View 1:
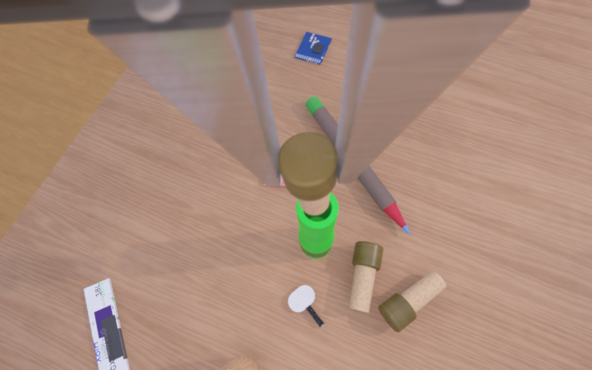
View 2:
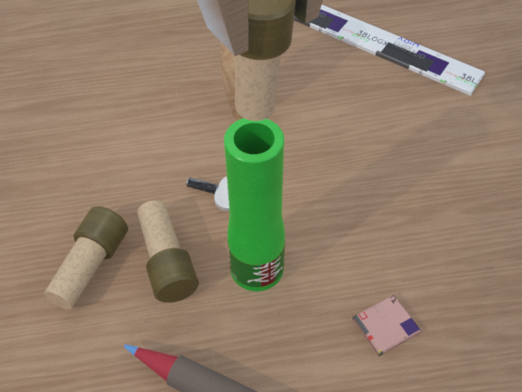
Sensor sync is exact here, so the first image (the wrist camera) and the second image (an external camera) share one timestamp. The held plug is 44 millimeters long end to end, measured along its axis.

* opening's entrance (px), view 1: x=317, y=207
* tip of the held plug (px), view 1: x=314, y=201
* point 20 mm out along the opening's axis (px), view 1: x=317, y=193
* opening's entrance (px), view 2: x=254, y=138
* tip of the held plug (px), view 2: x=254, y=106
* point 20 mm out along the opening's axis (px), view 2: x=253, y=97
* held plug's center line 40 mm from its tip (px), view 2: x=260, y=6
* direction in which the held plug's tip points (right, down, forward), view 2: [-0.04, 0.60, 0.80]
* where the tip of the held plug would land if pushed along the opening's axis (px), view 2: x=255, y=134
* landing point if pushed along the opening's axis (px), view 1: x=314, y=210
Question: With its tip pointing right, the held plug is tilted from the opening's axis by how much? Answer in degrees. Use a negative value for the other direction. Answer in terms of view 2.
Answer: -3
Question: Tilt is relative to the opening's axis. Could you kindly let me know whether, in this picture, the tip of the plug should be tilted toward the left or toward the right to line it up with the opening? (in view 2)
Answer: The tip should be tilted toward the right.
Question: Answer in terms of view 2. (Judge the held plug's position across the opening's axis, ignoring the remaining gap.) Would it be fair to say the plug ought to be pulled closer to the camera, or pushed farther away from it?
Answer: pulled
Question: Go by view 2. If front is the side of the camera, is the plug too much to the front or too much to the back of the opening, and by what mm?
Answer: Too much to the back, 1.8 mm.
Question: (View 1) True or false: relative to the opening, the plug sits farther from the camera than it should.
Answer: False
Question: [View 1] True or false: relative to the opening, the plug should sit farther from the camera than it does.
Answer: True
